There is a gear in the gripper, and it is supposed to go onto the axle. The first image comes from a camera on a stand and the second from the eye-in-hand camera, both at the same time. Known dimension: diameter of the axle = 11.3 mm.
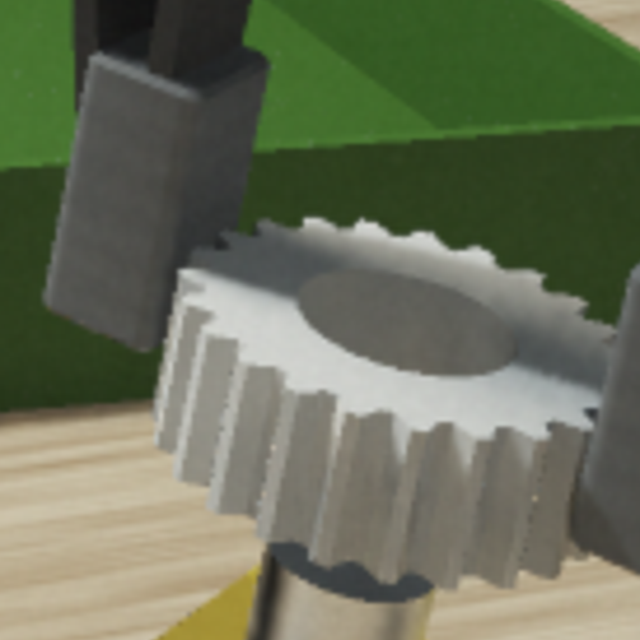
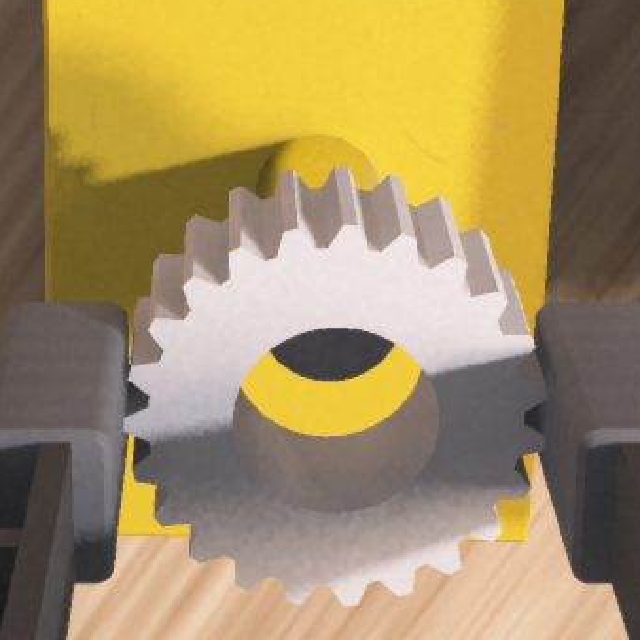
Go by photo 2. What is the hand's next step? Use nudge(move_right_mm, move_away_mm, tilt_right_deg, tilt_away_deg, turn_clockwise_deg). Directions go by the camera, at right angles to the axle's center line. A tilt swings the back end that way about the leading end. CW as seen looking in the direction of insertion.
nudge(0.4, 0.8, 0, 0, 0)
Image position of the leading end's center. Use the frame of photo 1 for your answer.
x=375, y=466
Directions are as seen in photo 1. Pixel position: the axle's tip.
x=352, y=555
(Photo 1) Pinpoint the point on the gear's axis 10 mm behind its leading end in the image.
x=405, y=329
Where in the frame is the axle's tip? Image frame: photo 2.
x=330, y=316
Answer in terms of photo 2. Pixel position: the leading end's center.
x=328, y=350
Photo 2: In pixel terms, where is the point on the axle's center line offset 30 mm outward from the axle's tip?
x=352, y=530
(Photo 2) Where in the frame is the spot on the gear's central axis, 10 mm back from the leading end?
x=335, y=417
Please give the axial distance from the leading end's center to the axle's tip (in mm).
7 mm
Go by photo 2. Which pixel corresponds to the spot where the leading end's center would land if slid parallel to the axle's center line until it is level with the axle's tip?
x=324, y=307
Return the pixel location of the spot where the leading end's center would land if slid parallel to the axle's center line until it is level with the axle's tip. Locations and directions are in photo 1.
x=354, y=562
